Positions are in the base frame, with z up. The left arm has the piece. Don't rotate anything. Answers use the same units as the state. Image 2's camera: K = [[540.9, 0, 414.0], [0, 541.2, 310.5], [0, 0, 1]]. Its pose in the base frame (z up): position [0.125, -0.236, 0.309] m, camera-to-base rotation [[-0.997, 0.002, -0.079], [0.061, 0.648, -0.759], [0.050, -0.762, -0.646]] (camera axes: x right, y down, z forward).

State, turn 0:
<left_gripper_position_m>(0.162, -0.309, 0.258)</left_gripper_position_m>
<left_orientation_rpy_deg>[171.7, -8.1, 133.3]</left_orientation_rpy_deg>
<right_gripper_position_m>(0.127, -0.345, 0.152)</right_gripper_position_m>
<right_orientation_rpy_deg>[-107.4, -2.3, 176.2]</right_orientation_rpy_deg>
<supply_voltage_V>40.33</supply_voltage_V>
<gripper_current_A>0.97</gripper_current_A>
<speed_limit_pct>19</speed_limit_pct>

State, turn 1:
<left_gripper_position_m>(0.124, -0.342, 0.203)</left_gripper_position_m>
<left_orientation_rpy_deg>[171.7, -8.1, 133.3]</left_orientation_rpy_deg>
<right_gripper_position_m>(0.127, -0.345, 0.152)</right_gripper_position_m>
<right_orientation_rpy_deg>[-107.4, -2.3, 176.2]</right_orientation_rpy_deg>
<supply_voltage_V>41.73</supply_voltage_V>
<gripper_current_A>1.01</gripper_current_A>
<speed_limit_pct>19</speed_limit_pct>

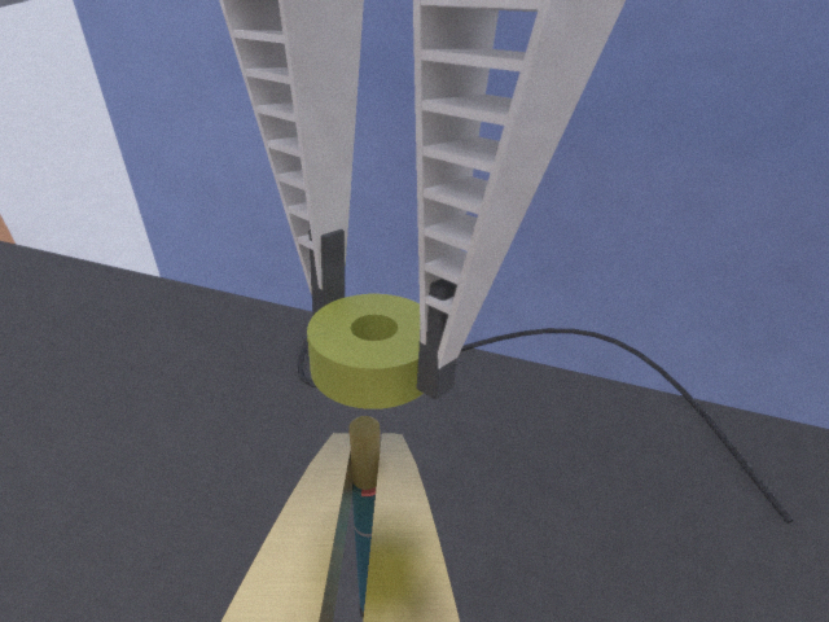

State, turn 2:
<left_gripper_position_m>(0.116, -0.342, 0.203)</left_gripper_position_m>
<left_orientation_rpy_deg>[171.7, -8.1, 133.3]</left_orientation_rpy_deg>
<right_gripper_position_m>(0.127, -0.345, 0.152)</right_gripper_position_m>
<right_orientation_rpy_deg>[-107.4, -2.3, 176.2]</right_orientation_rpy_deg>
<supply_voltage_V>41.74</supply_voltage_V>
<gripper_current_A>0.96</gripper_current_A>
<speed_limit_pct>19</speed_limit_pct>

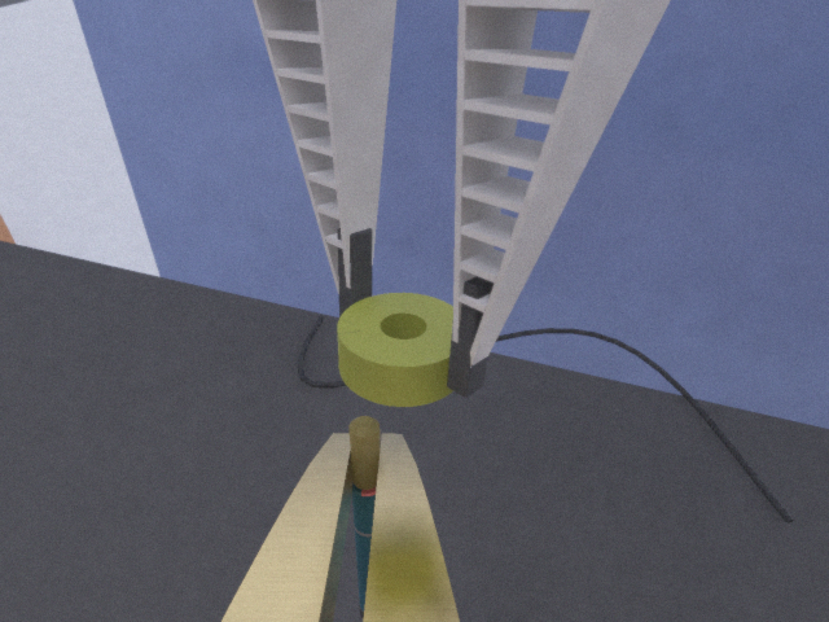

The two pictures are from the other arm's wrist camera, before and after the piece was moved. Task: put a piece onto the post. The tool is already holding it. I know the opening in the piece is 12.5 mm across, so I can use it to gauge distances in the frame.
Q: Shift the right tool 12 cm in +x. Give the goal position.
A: (0.247, -0.345, 0.152)
